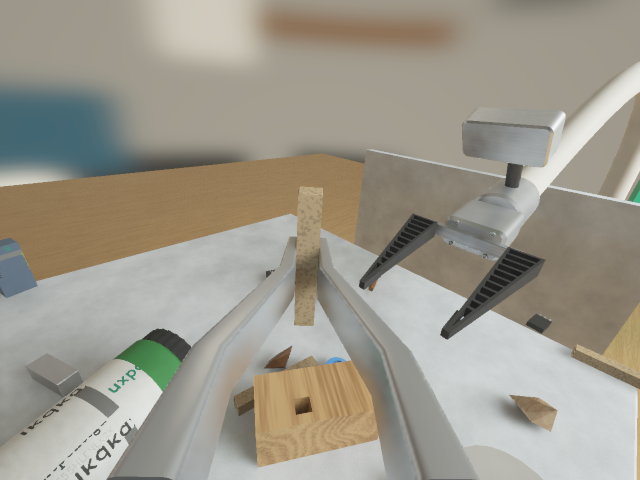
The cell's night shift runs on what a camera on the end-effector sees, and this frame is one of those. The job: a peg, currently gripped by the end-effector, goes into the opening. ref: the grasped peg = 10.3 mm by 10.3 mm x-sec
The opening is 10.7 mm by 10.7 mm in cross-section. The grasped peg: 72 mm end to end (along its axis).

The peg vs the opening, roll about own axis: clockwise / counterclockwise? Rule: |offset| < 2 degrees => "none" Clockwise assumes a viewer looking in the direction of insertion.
clockwise

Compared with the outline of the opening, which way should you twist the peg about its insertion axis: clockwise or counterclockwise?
Twist it counterclockwise.

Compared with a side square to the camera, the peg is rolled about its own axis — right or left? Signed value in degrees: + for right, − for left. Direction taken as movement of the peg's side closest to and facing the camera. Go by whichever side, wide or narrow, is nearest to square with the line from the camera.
0.4

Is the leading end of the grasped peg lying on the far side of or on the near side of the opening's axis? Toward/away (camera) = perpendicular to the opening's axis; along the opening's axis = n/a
far side

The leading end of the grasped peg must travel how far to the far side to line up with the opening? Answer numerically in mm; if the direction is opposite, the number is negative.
-1

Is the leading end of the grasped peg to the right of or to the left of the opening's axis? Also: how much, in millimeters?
left, 2 mm

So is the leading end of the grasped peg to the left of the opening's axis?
yes

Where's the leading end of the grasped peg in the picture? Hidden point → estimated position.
[304, 319]

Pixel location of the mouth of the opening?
[302, 405]

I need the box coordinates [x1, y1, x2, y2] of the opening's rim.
[293, 396, 312, 414]

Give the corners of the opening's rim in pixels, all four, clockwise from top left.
[293, 399], [309, 396], [312, 411], [295, 414]

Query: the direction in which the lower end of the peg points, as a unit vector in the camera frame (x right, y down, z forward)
[-0.06, 0.89, 0.44]

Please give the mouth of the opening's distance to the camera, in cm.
21.5 cm

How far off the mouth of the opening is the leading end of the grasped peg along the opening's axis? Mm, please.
71 mm

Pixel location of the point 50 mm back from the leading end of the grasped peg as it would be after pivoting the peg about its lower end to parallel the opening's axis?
[308, 236]

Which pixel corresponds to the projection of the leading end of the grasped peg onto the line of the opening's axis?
[307, 321]

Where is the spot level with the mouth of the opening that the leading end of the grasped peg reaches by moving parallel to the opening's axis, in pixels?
[299, 403]
